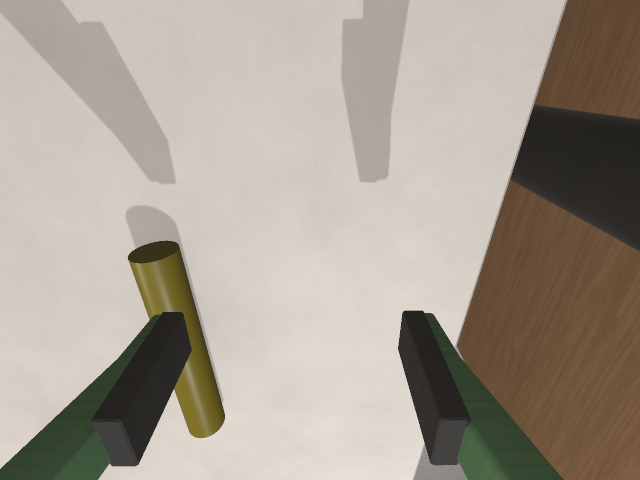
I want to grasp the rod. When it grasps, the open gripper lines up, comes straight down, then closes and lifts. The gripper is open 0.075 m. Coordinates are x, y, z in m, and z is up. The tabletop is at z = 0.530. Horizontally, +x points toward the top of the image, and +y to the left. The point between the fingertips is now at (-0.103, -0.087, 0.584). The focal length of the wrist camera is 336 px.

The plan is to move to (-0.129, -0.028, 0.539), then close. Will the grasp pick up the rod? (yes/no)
yes

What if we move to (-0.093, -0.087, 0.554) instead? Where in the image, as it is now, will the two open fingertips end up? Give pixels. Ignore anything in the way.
(209, 264) and (387, 263)

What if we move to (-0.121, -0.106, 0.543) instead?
(262, 300) and (416, 299)

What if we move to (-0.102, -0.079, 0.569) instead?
(179, 301) and (370, 300)

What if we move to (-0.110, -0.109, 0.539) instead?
(268, 278) and (422, 277)
